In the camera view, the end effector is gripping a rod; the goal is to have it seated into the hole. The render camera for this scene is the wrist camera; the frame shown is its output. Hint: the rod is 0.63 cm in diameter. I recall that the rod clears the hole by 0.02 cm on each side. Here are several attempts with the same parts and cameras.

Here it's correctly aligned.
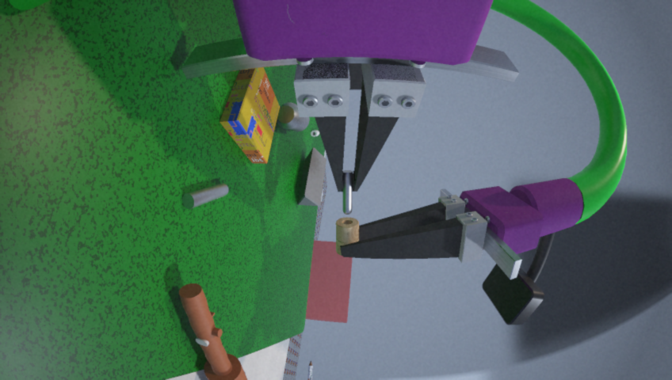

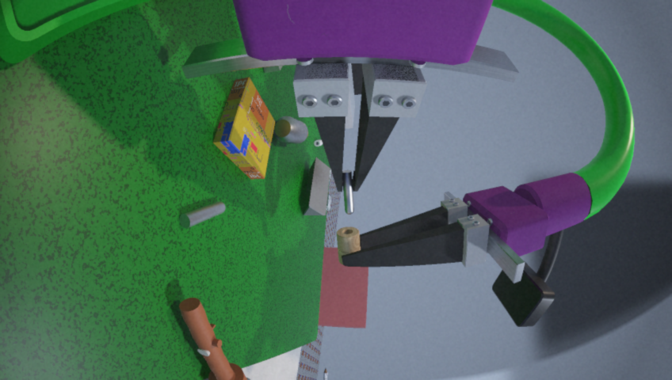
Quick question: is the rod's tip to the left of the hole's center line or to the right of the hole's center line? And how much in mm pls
Right, 2.2 mm
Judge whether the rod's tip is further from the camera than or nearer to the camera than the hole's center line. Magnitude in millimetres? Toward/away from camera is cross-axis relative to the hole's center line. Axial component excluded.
Further, 1.5 mm
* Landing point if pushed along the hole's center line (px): x=350, y=230
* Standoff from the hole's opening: 12.4 mm
